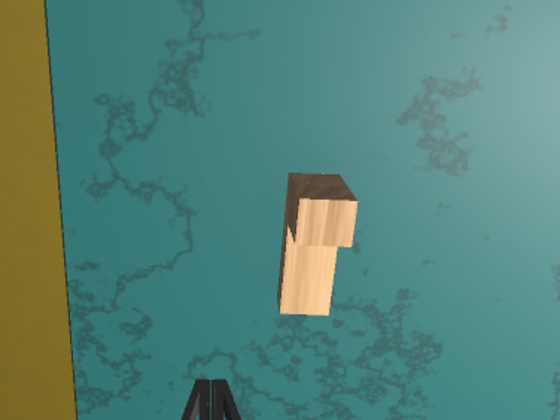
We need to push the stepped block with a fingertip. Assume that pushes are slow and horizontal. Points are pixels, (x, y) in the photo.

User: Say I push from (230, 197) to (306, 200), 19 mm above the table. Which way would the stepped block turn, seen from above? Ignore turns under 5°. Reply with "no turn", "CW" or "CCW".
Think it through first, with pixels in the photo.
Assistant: In the photo, it goes mostly right.
The center of mass is at (312, 235). Projected to the push's height, it's at (314, 239).
The push's line passes above the center of mass.
Pushing right, above the center of mass, turns it clockwise.
Answer: CW
